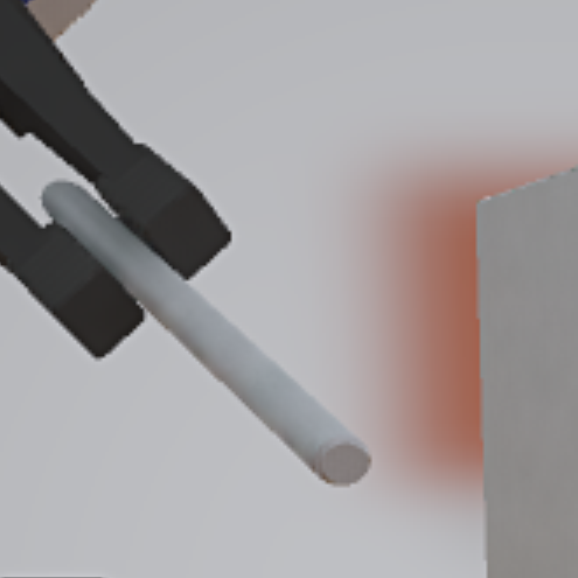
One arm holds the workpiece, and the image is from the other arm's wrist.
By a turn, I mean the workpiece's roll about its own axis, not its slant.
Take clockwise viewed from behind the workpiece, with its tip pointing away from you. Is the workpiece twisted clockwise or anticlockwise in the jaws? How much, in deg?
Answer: Clockwise, 17°

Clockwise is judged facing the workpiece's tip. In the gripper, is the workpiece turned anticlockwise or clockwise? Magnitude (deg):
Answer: Anticlockwise, 17°

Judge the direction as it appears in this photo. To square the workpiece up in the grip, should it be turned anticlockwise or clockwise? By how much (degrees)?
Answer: Clockwise, 17°
